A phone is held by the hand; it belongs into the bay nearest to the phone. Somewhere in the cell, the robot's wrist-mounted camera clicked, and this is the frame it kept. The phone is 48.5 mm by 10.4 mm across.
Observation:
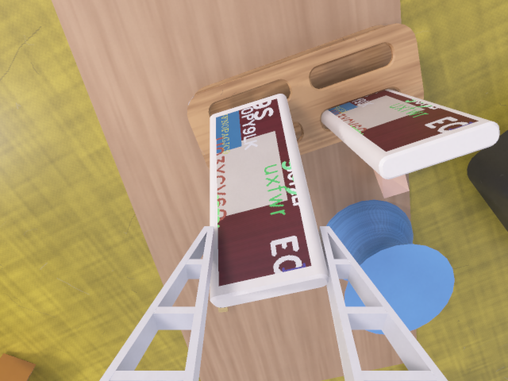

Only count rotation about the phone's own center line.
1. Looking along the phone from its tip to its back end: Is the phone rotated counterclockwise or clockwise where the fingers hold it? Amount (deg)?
clockwise, 17°
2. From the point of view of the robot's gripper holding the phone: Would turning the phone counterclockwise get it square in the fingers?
no
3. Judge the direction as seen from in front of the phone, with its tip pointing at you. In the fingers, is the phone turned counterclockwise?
no
